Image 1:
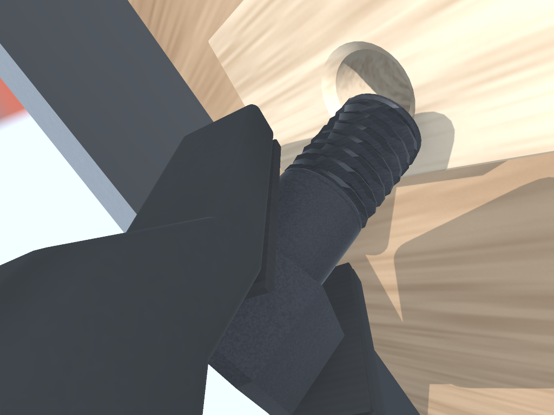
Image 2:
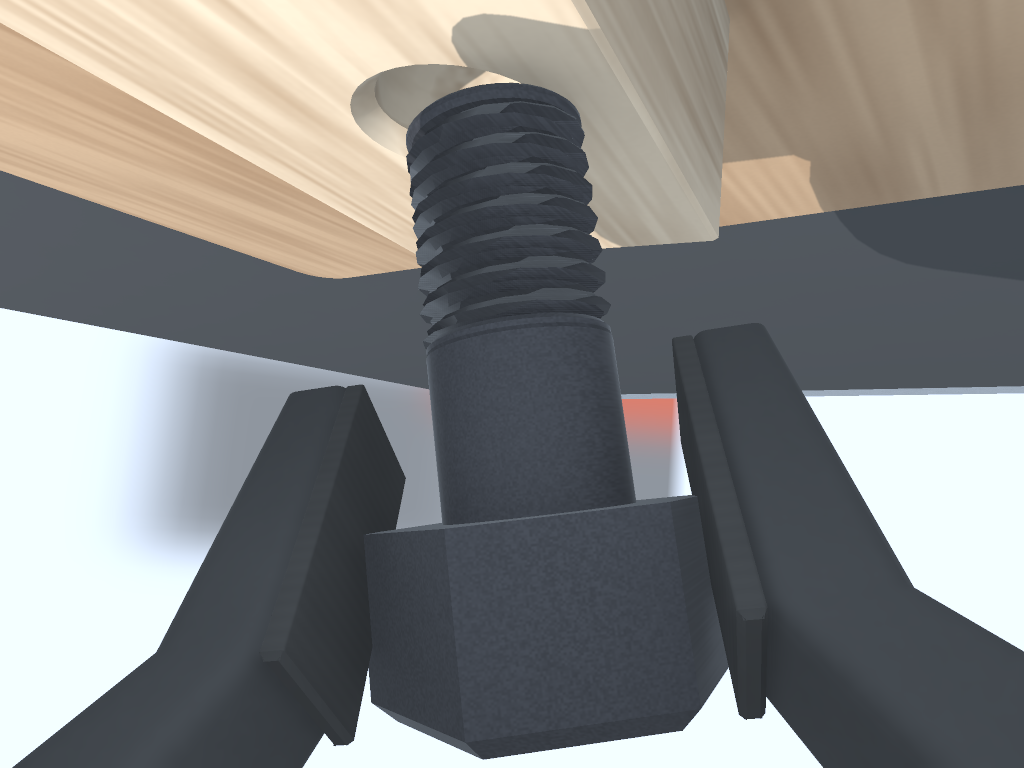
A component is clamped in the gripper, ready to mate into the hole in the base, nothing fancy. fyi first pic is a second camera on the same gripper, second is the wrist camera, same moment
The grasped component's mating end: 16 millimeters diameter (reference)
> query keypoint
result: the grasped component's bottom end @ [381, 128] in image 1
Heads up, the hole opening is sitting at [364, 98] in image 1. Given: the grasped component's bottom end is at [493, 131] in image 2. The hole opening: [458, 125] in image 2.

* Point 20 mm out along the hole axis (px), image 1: [291, 149]
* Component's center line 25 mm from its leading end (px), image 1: [297, 230]
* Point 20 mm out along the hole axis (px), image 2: [437, 330]
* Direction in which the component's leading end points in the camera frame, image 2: [-0.12, -0.98, 0.16]
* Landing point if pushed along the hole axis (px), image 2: [496, 99]
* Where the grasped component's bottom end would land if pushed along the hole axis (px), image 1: [390, 121]
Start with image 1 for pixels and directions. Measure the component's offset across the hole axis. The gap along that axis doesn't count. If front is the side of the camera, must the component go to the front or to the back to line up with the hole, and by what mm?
To the back, 2 mm.
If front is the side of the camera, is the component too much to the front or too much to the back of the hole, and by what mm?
Too much to the front, 2 mm.
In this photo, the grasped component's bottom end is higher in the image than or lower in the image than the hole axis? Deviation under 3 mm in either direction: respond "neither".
Lower
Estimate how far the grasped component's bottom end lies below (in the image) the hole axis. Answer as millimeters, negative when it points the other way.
6
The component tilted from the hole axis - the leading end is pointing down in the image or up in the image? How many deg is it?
Up, 10 degrees
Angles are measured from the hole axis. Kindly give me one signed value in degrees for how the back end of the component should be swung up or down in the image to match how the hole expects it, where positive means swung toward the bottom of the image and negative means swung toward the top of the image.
-10°
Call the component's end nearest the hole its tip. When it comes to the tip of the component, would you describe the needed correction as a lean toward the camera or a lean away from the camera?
Away
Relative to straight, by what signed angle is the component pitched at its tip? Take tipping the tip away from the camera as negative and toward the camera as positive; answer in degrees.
+6°
